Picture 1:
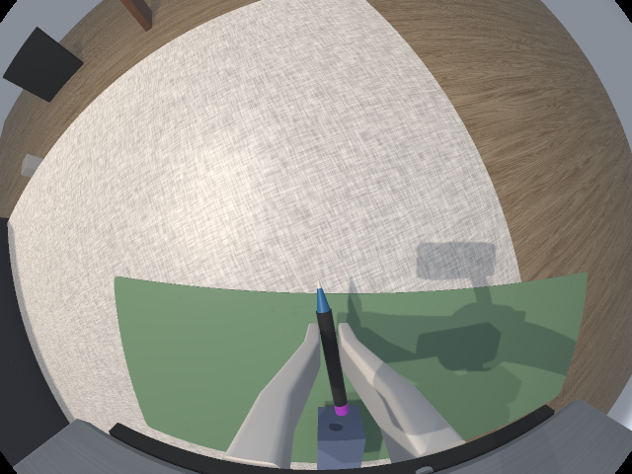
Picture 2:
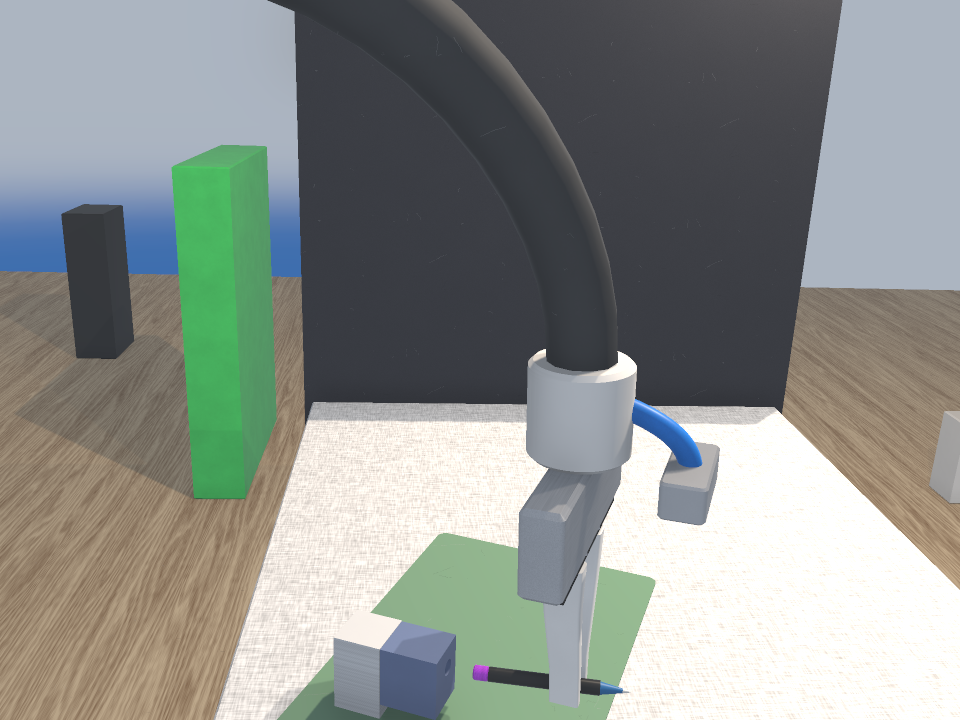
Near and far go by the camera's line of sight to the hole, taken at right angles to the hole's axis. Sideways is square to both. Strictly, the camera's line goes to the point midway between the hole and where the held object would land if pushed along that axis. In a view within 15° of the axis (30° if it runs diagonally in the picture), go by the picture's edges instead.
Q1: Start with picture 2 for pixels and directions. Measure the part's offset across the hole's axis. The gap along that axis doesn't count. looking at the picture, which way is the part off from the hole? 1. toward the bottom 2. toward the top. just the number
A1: 2

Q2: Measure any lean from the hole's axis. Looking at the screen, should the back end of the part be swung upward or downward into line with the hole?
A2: downward

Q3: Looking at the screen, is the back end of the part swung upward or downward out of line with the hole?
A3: upward

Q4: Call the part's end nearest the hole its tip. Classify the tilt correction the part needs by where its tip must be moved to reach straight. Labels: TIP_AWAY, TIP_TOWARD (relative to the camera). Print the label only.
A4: TIP_AWAY

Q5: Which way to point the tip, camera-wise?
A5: Away from the camera.

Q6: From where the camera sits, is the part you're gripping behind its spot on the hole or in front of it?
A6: In front
